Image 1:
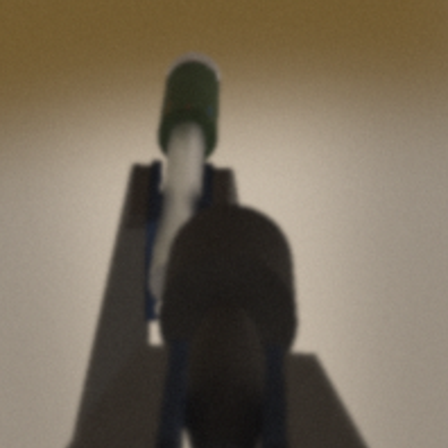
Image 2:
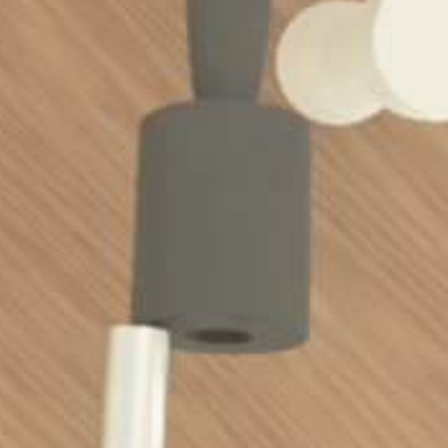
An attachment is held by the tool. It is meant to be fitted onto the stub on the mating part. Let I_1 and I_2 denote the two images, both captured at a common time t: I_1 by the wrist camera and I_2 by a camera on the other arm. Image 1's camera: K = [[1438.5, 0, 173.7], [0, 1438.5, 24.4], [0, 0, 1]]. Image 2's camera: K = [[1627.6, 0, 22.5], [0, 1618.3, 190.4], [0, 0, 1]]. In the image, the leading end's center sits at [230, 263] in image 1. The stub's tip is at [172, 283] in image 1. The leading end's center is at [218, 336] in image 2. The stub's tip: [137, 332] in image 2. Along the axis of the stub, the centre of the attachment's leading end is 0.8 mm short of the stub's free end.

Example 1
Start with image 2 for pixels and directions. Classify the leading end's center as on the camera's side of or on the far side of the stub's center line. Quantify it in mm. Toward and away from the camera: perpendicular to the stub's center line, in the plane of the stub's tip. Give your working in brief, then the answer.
Image 2: leading end at [218, 336], stub at [137, 332]
Image 1: leading end at [230, 263], stub at [172, 283]
Let g be the gap along the axis, d the offset away from image 2's camera, and s the offset to the right in image 2
s ≈ 7.6 mm
In image 2 it looks 0.1 mm out along the axis: 0.99 g - 0.17 d = 0.1
In image 1 it looks -3.5 mm out along the axis: 0.39 g - 0.92 d - 0.03 s = -3.5
Solving: g = 0.8 mm, d = 3.9 mm
Answer: far side, 3.9 mm
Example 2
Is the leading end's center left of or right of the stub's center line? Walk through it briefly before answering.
Leading end at [218, 336], stub at [137, 332]
Gap along the axis ≈ 0.8 mm
Pushed straight on, it lands at [218, 344]
Its miss has a component of 81.5 px right
Scale that way ≈ 10.68 px/mm
Offset = 81.5 / 10.68 = 7.6 mm
Answer: right
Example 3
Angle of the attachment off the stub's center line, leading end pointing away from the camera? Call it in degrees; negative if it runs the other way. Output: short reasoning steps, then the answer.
Leading end at [218, 336]
30 mm back along its center line: [227, 46]
If it were straight, that would be at [233, 41]
The difference has a component of 4.5 px away from the camera
At about 3.44 px/mm, that's 4.5 / 3.44 = 1.3 mm
Its back end leans asin(1.3 / 30) = 2° that way, so its leading end points towards the camera
Answer: -2
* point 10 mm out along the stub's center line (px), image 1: [169, 313]
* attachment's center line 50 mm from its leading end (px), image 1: [222, 429]
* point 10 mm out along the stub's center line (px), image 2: [143, 229]
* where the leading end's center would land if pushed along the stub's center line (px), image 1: [230, 261]
